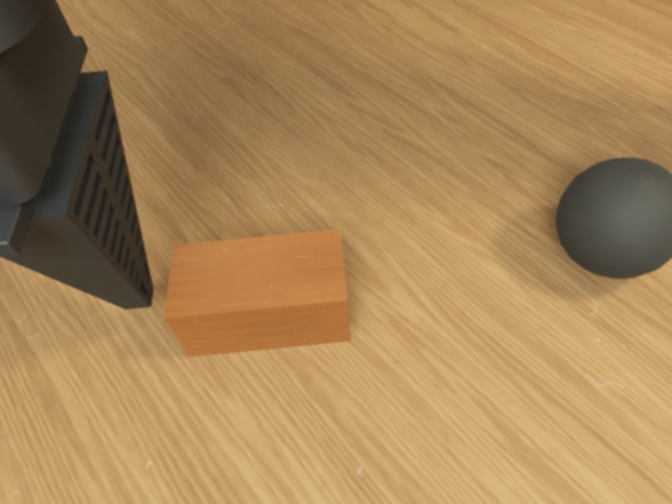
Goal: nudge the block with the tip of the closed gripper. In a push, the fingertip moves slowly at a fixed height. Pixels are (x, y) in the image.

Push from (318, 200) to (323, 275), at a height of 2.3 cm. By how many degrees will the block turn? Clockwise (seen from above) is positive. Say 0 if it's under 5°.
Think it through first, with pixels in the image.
In the image, it goes mostly down.
The center of mass is at (264, 294). Projected to the push's height, it's at (262, 288).
The push's line passes right of the center of mass.
Pushing down, right of the center of mass, turns it clockwise.
Answer: 26
